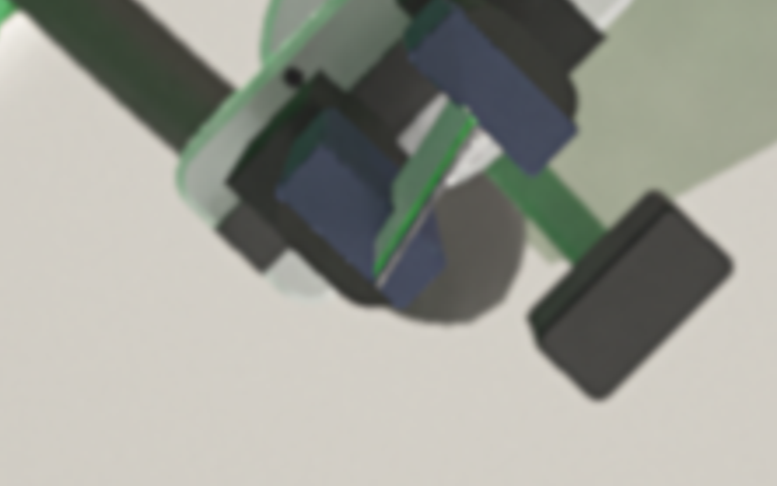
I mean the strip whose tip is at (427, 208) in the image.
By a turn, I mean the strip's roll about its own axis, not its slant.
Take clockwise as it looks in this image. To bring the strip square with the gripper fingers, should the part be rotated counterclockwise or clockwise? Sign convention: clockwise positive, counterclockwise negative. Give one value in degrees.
+12.1
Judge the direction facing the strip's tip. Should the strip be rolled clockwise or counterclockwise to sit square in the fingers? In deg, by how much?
Clockwise, 12.1 deg
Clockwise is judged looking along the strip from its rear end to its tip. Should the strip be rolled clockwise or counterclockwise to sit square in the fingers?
Counterclockwise
